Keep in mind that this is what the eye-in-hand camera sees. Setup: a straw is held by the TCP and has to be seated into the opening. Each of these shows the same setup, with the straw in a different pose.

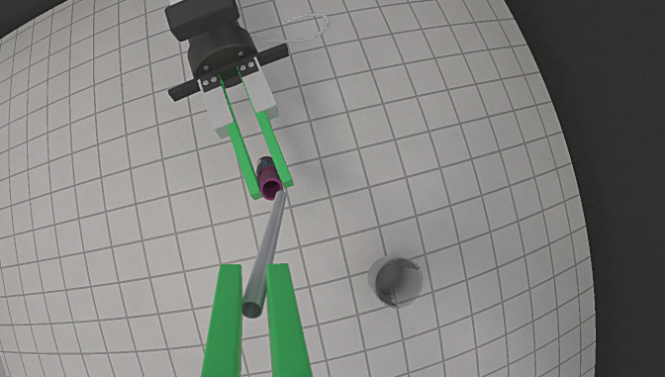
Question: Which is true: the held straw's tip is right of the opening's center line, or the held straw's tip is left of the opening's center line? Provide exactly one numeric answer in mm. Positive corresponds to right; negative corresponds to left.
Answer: 5.8
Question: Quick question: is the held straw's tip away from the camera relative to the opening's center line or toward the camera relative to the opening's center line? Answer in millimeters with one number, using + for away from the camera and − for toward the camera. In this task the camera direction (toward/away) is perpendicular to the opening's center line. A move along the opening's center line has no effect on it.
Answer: 5.4
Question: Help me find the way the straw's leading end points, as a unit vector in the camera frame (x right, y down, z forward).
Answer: [0.11, -0.22, 0.97]

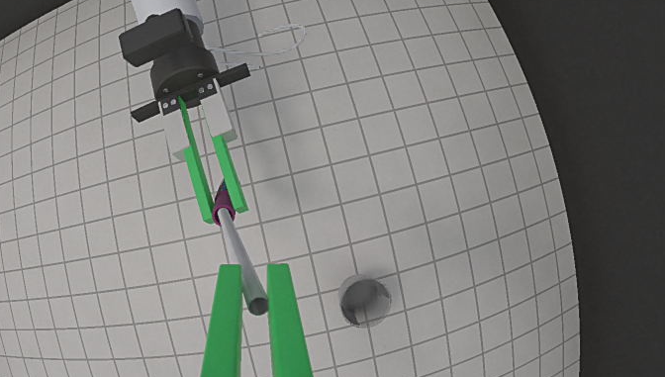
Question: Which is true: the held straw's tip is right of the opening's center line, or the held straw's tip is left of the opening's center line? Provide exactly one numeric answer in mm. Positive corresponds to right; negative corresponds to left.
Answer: -0.7
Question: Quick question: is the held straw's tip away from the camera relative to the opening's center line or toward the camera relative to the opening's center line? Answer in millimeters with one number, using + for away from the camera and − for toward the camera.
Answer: -2.9
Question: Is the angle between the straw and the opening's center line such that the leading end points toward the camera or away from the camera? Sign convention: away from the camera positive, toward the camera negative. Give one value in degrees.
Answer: 8
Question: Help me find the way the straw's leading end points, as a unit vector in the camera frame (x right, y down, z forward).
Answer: [-0.21, -0.12, 0.97]

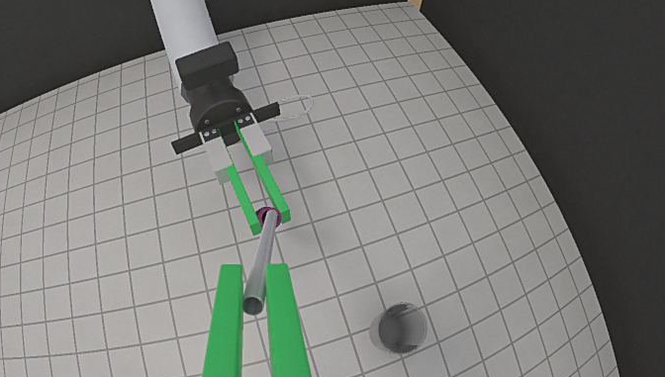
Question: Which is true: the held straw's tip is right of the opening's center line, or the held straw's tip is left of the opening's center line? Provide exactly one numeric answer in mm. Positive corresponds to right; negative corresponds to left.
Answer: 0.1
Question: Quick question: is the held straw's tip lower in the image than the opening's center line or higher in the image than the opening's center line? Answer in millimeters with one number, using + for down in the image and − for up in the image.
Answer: -2.8
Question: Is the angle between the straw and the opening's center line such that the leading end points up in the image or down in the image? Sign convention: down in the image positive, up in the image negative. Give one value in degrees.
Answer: -14
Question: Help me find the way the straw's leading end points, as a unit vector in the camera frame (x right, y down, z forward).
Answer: [0.06, -0.11, 0.99]

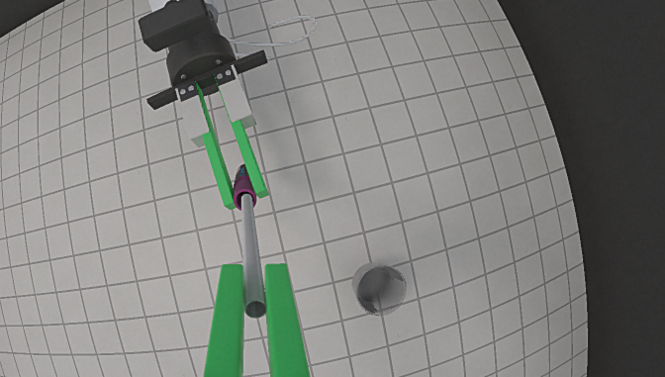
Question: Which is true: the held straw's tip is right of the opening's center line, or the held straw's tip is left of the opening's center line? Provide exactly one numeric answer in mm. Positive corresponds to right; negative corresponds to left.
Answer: 1.3
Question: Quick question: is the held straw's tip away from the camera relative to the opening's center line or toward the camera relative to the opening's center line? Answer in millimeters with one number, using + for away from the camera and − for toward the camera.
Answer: -1.4
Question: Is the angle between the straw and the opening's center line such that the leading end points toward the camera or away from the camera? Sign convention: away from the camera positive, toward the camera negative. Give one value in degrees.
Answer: 2
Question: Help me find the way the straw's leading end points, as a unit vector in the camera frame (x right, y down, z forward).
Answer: [-0.08, -0.20, 0.98]

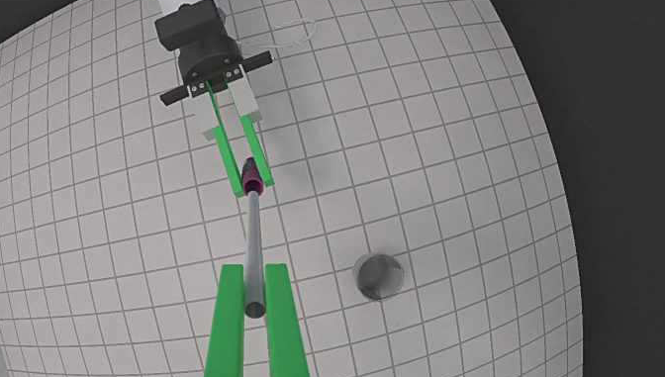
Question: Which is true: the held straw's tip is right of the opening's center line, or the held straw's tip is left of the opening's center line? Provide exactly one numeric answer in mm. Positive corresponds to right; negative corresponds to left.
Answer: 0.0
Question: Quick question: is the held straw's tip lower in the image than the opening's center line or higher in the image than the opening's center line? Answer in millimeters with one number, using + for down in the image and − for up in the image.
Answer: 0.0
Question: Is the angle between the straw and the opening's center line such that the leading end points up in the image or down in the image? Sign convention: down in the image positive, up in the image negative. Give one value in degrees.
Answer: 0
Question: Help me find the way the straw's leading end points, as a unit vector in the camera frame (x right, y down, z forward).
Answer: [-0.04, -0.22, 0.98]

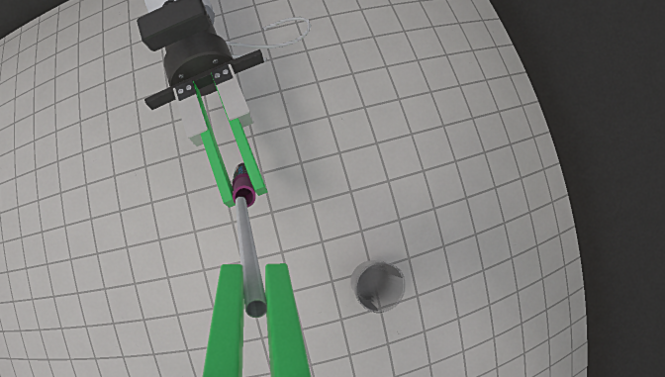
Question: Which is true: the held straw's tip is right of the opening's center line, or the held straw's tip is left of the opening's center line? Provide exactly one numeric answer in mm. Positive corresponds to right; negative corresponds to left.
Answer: -2.6
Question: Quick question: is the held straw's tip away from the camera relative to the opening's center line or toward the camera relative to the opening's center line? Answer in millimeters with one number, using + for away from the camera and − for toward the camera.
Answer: 3.0
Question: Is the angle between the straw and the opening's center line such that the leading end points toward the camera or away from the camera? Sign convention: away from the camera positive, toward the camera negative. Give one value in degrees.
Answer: 1
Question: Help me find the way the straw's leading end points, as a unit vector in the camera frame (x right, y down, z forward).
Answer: [-0.11, -0.18, 0.98]

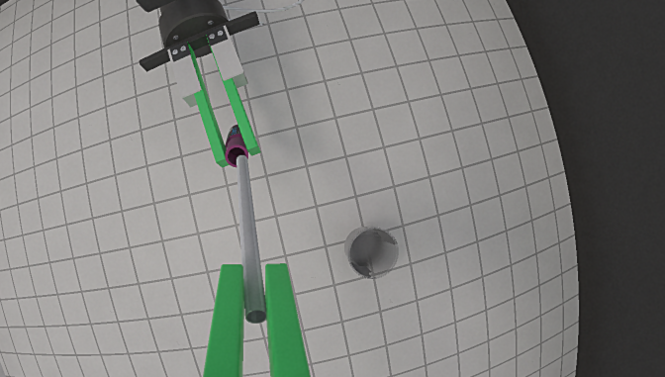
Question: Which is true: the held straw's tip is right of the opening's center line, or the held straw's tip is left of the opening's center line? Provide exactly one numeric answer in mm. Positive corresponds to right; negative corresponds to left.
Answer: 4.2
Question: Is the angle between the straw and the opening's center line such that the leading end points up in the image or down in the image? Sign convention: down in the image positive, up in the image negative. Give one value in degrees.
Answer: -8
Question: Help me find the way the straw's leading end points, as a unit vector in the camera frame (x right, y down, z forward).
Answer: [-0.10, -0.42, 0.90]

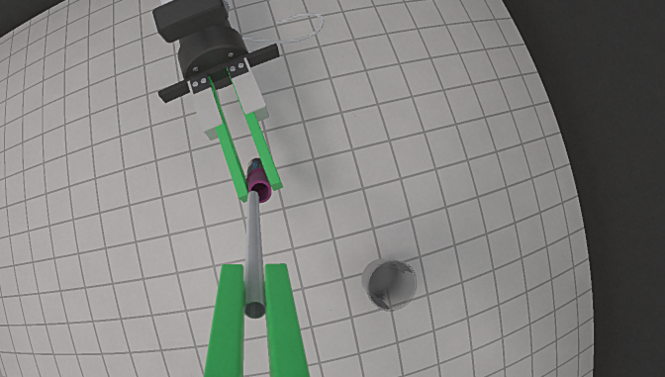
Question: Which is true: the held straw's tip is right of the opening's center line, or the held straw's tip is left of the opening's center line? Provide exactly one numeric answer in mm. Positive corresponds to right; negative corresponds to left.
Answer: -5.3
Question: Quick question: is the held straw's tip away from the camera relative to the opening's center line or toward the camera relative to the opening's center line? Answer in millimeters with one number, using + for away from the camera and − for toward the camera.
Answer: 3.0
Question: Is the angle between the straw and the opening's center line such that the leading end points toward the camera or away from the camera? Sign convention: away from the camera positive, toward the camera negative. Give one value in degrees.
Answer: 0
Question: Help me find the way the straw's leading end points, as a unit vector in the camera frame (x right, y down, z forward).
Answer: [-0.04, -0.22, 0.98]
